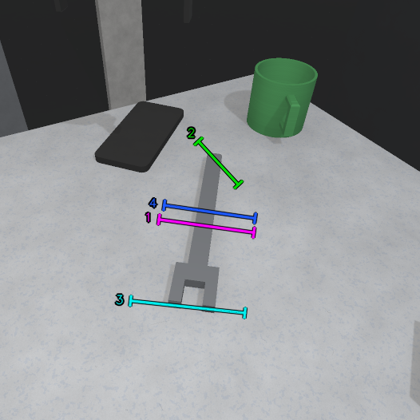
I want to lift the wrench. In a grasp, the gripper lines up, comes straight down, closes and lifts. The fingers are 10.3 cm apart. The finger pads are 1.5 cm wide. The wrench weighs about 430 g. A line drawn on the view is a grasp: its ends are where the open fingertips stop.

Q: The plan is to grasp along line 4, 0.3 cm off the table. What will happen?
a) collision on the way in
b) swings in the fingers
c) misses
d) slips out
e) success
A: e
